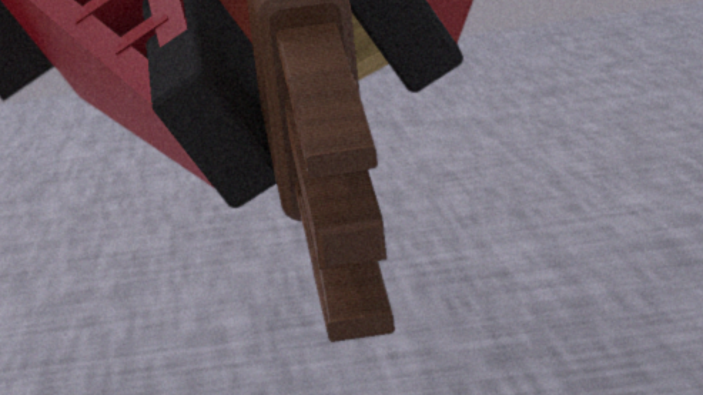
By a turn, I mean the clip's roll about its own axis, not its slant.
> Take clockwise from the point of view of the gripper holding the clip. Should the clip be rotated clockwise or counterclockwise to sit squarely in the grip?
Clockwise

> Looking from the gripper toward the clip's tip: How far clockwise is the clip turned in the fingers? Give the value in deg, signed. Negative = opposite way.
-27

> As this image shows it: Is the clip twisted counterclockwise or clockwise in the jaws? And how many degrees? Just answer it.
27° clockwise
